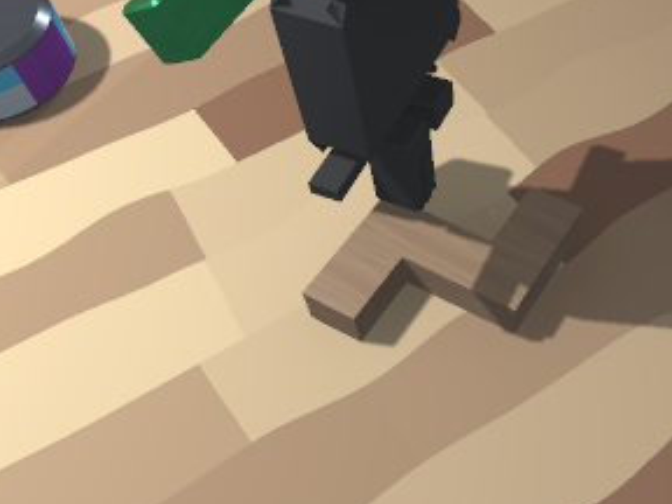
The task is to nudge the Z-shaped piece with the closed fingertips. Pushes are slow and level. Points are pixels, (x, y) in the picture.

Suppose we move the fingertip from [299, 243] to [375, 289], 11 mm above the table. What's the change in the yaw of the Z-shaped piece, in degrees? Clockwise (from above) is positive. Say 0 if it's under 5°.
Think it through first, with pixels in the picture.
In the picture, it goes mostly right.
The center of mass is at [448, 262].
The push's line passes below the center of mass.
Pushing right, below the center of mass, turns it counterclockwise.
Answer: -19
